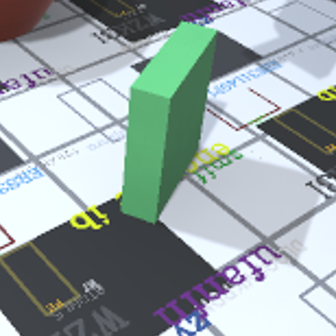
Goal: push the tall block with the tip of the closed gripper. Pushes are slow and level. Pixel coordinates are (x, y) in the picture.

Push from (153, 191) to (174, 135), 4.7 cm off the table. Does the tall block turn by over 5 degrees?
No.
